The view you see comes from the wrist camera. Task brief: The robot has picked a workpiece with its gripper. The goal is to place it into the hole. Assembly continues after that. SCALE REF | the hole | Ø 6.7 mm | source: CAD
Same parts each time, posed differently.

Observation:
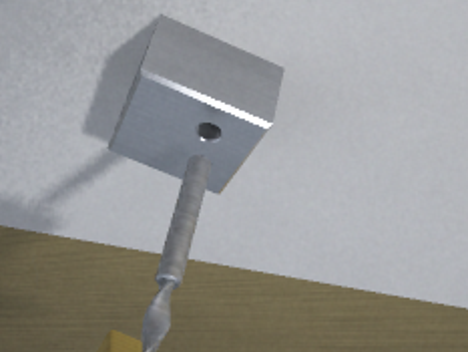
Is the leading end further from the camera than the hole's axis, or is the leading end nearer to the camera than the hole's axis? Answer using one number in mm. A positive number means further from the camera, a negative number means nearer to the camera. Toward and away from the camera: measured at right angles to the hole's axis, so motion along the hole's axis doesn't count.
0.2
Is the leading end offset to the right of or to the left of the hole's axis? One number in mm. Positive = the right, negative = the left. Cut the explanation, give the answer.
-0.1
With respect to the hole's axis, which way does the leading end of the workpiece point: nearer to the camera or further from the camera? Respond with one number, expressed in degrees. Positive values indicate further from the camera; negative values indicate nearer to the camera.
1
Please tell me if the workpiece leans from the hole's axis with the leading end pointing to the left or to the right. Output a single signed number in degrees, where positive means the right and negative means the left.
0
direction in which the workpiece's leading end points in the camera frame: [0.25, -0.82, 0.52]

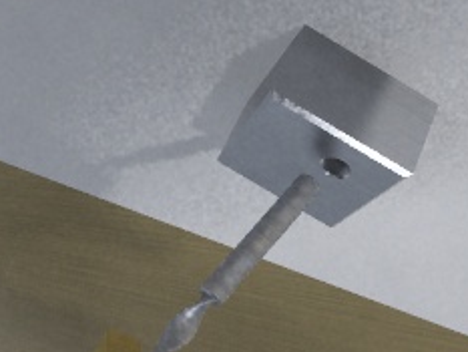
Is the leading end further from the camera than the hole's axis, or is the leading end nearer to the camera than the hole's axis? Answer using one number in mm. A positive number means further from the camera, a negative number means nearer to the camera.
1.6
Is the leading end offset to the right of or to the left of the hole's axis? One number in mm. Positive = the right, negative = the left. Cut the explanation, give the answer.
-3.8
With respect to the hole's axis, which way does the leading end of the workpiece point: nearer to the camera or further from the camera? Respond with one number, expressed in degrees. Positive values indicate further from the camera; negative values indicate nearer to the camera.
-4
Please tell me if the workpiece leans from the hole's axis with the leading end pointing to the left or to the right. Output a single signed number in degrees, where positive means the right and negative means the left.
15
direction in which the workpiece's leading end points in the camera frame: [0.66, -0.71, 0.24]

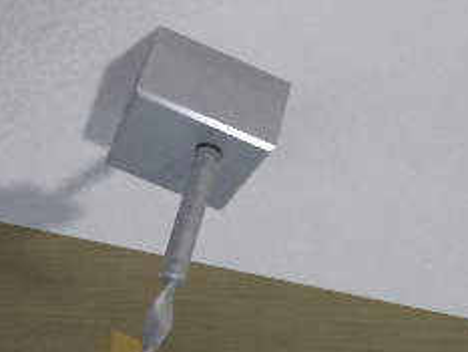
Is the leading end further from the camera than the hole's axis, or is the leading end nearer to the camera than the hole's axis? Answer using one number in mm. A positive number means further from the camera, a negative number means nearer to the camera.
0.0
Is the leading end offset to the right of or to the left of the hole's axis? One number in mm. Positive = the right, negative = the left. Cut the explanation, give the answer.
0.0
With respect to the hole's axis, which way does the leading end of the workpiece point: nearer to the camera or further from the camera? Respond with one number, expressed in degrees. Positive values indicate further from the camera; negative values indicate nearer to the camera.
0
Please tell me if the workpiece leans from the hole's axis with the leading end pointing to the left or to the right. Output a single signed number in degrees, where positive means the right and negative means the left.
0
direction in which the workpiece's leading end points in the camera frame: [0.28, -0.85, 0.45]
